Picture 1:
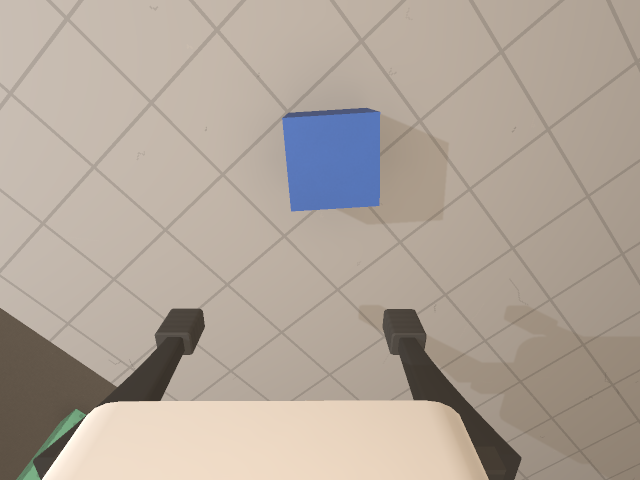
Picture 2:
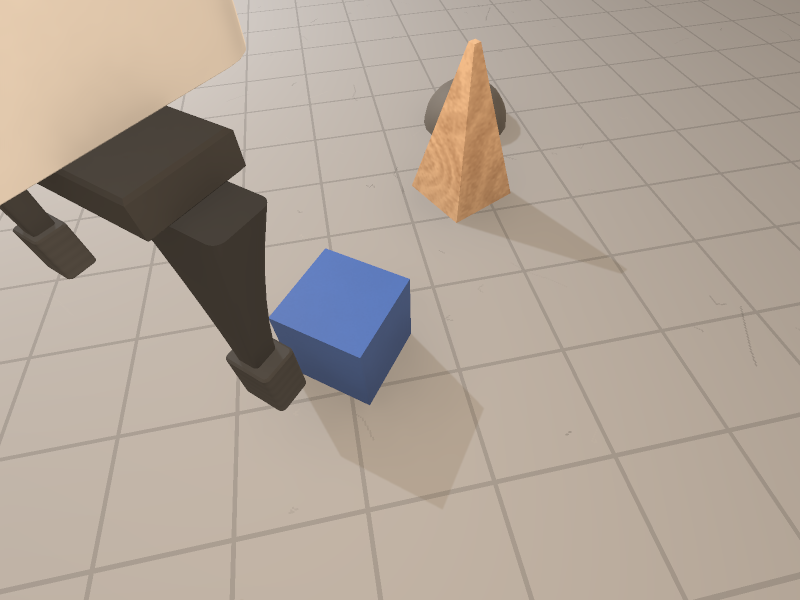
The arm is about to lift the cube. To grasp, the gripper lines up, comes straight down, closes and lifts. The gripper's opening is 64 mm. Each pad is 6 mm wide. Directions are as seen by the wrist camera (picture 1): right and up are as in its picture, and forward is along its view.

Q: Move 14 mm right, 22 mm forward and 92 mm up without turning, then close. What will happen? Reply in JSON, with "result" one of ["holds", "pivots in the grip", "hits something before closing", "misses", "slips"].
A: {"result": "misses"}
